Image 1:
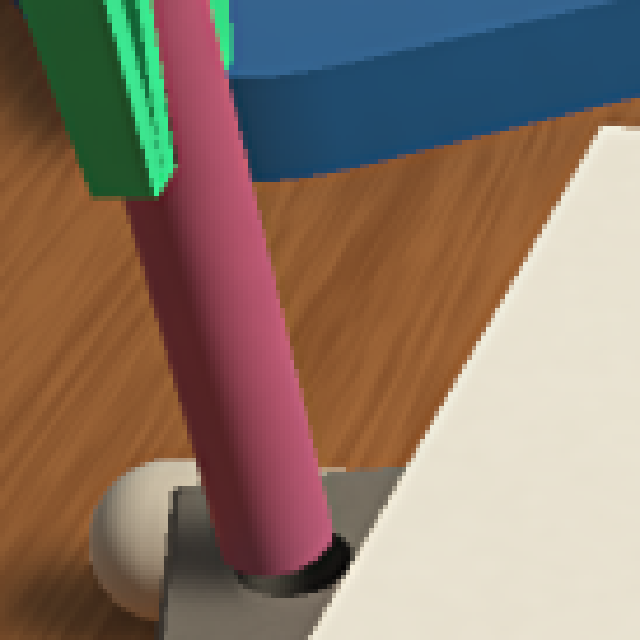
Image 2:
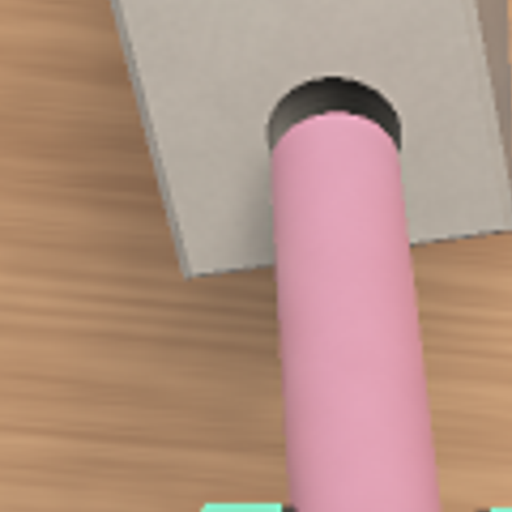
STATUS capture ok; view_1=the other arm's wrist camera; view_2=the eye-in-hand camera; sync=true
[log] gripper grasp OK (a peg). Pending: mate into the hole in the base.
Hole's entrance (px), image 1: (294, 561)
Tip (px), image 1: (278, 545)
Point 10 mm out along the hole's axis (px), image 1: (276, 452)
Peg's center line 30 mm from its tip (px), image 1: (191, 207)
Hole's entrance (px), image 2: (334, 135)
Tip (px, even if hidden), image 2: (334, 160)
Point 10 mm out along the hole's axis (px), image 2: (329, 218)
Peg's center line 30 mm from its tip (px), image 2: (360, 456)
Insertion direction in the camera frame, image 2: [-0.01, -0.53, 0.85]
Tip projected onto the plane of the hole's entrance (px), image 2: (335, 148)
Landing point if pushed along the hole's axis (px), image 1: (281, 561)
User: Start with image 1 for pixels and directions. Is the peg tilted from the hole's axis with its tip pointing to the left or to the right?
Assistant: Right
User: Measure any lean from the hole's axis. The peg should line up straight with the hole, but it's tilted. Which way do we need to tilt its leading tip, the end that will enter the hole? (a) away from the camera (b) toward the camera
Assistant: b
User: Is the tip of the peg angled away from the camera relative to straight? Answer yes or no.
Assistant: yes
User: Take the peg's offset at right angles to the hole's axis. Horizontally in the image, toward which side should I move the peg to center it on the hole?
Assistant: The right.
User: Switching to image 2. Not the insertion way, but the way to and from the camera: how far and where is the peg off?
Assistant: 1.0 mm too far from the camera
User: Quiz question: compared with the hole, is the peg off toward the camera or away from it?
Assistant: Away from it
